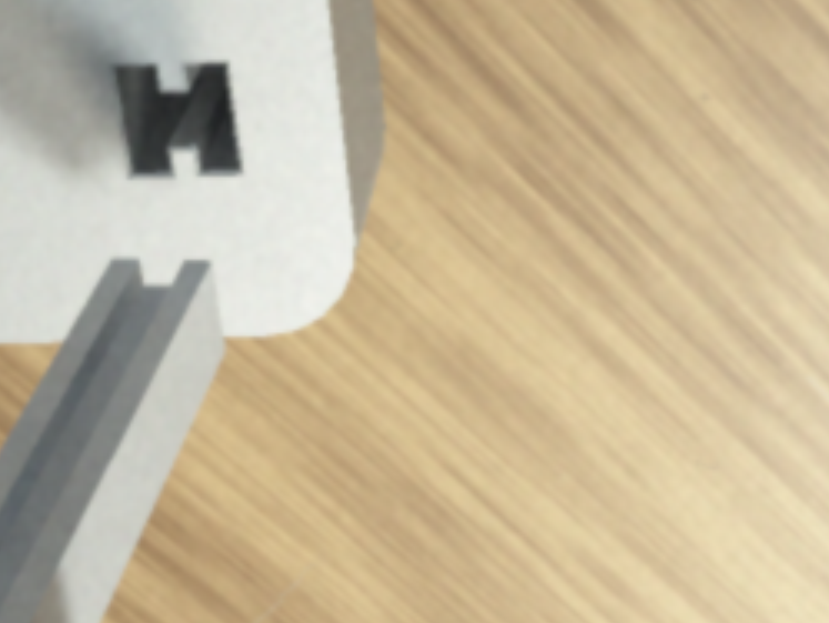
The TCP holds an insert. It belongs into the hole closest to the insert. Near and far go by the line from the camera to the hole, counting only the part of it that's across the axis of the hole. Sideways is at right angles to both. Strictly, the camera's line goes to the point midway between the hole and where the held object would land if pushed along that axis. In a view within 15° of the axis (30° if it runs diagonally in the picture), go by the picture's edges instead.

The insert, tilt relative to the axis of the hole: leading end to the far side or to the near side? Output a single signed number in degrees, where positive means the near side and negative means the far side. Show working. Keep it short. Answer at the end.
Leading end at (169, 305)
30 mm back along its center line: (83, 469)
If it were straight, that would be at (108, 447)
The difference has a component of 31.7 px to the far side
At about 9.78 px/mm, that's 31.7 / 9.78 = 3.2 mm
Its rear end leans asin(3.2 / 30) = 6° that way, so its leading end points to the near side
=> +6
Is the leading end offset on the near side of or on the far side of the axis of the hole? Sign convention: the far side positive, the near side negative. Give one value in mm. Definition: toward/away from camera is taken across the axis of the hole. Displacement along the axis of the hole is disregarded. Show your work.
Leading end at (169, 305), hole at (177, 120)
Gap along the axis ≈ 19.6 mm
Pushed straight in, it lands at (202, 228)
Its miss has a component of 85.7 px to the far side
Scale that way ≈ 8.79 px/mm
Offset = 85.7 / 8.79 = 9.7 mm
=> +9.7
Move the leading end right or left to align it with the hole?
Left
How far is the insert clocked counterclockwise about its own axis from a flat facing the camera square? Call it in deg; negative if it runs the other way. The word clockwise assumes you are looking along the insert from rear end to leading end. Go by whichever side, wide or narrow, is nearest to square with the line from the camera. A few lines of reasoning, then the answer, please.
Across its leading end, its midline runs from (119, 303) to (218, 306)
Square to the camera, that would run from (122, 280) to (215, 329)
So it's rolled about 31° counterclockwise
=> +31
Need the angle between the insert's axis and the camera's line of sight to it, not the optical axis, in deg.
33 degrees
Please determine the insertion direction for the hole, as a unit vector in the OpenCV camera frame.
[-0.01, -0.54, 0.84]
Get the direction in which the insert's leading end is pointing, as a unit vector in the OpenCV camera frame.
[0.08, -0.60, 0.79]
